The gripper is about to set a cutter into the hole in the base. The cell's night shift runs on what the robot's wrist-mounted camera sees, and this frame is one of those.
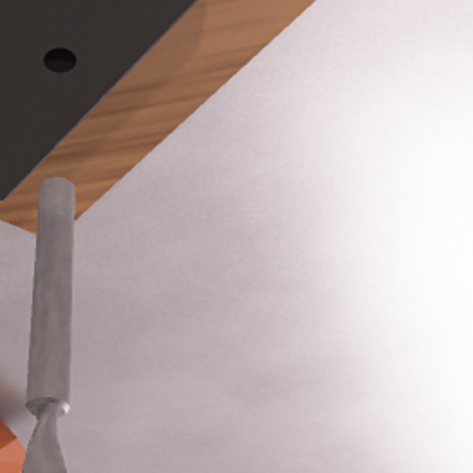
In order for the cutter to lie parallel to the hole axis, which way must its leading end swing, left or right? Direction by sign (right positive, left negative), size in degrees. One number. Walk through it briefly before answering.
Leading end at (57,185)
30 mm back along its center line: (45,458)
If it were straight, that would be at (51,453)
The difference has a component of 5.8 px left
At about 11.58 px/mm, that's 5.8 / 11.58 = 0.5 mm
Its tail end leans asin(0.5 / 30) = 1° that way, so its leading end points right
Answer: -1
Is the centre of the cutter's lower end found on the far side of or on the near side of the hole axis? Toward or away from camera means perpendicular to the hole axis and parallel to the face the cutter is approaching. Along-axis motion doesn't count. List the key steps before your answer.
Leading end at (57,185), hole at (60,60)
Gap along the axis ≈ 20.9 mm
Pushed straight in, it lands at (60,64)
Its miss has a component of 4.0 px to the far side
Scale that way ≈ 5.72 px/mm
Offset = 4.0 / 5.72 = 0.7 mm
Answer: Far side
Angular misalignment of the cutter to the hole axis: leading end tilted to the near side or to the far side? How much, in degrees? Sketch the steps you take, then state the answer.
Leading end at (57,185)
30 mm back along its center line: (45,458)
If it were straight, that would be at (51,453)
The difference has a component of 5.1 px to the far side
At about 4.89 px/mm, that's 5.1 / 4.89 = 1.0 mm
Its tail end leans asin(1.0 / 30) = 2° that way, so its leading end points to the near side
Answer: 2 degrees to the near side
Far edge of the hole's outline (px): (59,72)
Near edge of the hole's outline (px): (60,47)
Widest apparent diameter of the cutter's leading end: 28 px
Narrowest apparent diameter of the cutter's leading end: 18 px
